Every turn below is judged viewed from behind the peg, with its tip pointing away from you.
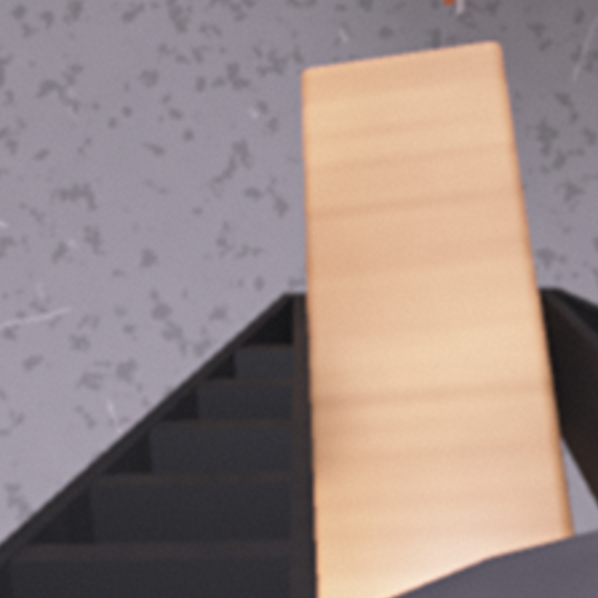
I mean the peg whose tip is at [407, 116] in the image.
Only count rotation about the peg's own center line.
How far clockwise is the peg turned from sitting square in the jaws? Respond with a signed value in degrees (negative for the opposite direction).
-10.8
